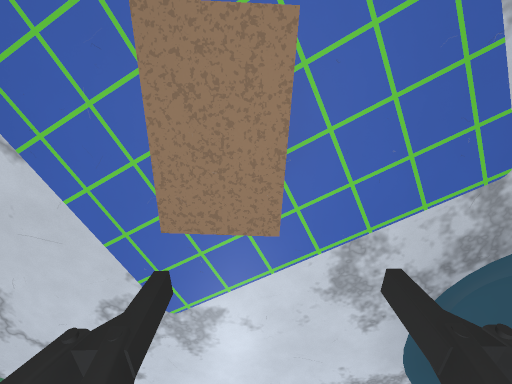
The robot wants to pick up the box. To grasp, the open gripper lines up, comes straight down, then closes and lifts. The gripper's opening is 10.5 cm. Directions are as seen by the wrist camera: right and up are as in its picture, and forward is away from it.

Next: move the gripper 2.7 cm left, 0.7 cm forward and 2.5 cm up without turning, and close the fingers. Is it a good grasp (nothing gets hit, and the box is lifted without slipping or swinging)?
No.
